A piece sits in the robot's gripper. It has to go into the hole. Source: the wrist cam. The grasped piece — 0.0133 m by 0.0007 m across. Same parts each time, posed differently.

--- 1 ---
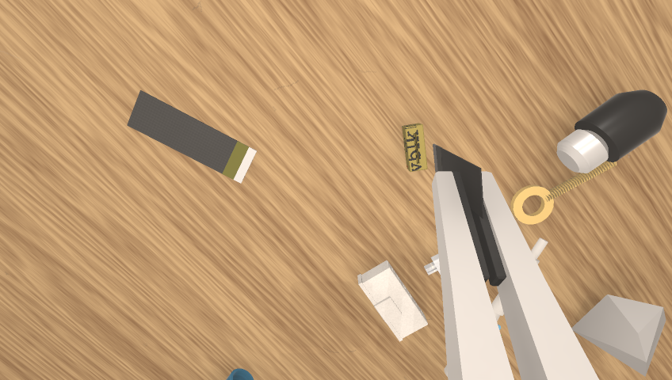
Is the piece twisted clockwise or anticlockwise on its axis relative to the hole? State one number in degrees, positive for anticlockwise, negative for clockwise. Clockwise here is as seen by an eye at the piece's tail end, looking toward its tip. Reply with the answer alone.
0
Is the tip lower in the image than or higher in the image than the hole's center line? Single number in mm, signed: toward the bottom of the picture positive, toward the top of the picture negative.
0.0
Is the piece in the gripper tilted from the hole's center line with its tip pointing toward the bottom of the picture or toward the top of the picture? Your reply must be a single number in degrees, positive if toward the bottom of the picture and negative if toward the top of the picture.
0
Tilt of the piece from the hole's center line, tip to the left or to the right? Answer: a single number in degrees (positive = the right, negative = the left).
0
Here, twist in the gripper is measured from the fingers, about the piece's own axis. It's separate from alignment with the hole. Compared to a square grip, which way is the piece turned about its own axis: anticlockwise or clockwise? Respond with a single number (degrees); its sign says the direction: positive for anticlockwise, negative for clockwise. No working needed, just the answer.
+9

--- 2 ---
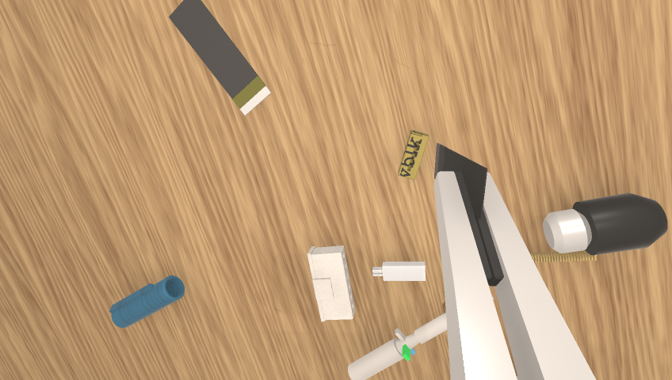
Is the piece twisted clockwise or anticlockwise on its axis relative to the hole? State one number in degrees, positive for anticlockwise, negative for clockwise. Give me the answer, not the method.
+14
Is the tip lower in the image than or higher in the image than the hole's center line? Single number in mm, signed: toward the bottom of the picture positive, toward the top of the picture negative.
-4.0
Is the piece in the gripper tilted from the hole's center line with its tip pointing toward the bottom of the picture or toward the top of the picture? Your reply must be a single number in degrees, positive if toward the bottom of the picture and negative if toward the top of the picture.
0
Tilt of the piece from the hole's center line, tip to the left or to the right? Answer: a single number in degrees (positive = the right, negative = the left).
-11
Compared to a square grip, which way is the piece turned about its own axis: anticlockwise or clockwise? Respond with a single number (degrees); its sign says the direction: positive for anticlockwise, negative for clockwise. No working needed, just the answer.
0

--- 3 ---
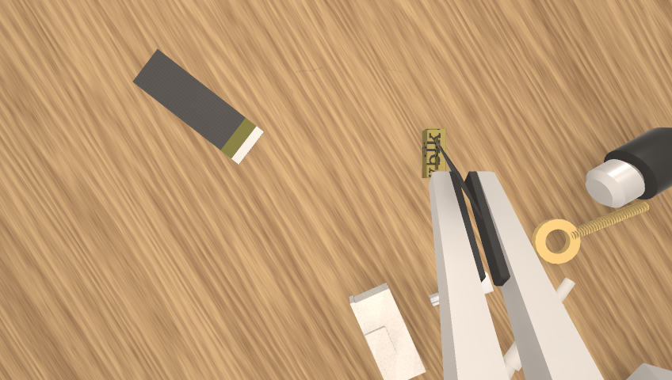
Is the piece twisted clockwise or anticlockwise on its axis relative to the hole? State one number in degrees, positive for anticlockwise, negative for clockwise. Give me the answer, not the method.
+29
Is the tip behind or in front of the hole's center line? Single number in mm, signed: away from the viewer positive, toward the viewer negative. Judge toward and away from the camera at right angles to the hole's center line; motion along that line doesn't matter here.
-2.5
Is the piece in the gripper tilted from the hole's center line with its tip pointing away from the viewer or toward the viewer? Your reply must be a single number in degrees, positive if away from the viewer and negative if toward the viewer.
+12
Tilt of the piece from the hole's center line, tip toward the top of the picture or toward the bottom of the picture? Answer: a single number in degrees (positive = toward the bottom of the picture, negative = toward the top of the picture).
-13
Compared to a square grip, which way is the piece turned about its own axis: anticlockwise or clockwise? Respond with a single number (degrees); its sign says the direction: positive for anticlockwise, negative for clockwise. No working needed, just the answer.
+30
